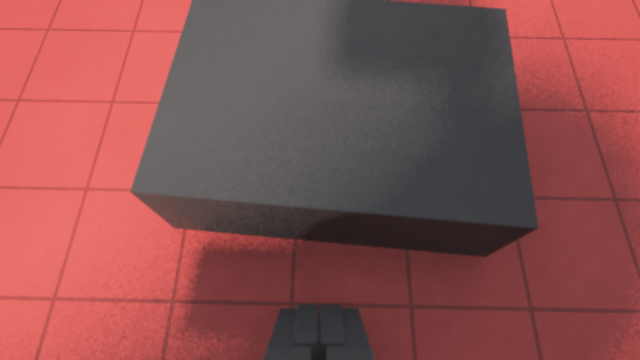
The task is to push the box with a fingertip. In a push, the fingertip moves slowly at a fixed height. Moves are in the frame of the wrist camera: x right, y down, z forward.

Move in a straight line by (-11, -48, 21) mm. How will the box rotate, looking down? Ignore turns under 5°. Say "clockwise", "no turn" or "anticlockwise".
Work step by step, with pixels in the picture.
The push goes from (319, 324) to (288, 166).
In the picture, it goes mostly up.
The center of mass is at (338, 119). Projected to the push's height, it's at (336, 133).
The push's line passes left of the center of mass.
Pushing up, left of the center of mass, turns it clockwise.
Answer: clockwise

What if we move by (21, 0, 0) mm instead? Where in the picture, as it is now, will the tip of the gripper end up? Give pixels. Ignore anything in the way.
(389, 324)

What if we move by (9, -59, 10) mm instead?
(347, 131)
